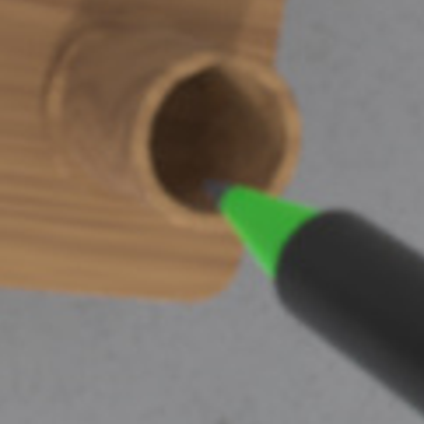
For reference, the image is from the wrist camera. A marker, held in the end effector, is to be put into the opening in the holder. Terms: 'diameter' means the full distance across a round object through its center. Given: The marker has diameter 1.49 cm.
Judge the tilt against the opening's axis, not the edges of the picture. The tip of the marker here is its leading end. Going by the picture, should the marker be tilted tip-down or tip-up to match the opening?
tip-down
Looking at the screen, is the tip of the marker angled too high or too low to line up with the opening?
Too high
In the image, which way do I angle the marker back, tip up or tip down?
Tip down
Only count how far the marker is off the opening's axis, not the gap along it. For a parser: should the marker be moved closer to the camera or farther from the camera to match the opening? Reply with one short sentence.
It should be moved farther from the camera.
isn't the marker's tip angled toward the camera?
yes
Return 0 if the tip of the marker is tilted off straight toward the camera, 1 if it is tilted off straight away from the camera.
0
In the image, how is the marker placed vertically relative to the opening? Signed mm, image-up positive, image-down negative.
-6.1 mm
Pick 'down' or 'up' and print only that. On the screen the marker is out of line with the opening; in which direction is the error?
down
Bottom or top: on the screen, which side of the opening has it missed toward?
bottom
